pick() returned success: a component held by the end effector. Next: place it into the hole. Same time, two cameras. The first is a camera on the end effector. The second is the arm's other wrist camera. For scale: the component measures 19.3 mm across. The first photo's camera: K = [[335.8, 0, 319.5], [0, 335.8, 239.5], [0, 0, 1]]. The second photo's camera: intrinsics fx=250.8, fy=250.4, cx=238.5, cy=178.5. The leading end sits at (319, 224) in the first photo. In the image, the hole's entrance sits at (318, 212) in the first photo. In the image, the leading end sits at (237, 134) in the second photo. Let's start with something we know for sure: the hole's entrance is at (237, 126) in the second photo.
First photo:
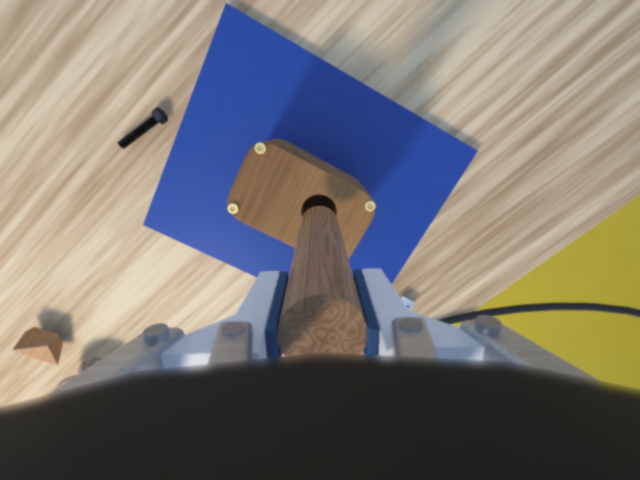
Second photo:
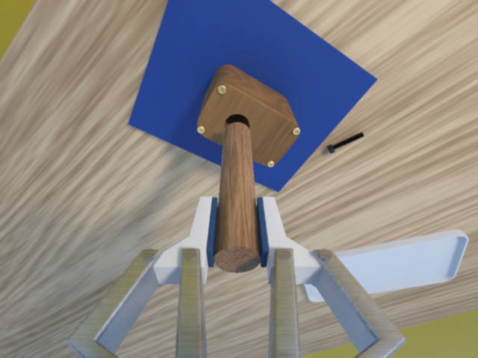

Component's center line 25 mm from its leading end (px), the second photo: (237, 153)
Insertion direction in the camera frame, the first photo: [-0.01, -0.31, 0.95]
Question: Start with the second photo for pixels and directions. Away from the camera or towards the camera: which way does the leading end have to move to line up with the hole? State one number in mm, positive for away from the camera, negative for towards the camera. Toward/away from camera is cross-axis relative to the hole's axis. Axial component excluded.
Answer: 2
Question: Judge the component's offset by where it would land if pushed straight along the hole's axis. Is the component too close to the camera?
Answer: Yes.
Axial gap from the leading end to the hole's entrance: 18 mm
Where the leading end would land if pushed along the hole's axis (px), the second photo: (237, 123)
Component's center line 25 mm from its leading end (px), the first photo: (319, 237)
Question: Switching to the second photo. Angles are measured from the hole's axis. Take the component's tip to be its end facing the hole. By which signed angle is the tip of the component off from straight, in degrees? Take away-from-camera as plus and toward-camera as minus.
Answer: -2°
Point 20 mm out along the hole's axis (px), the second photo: (237, 138)
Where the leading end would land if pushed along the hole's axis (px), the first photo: (319, 216)
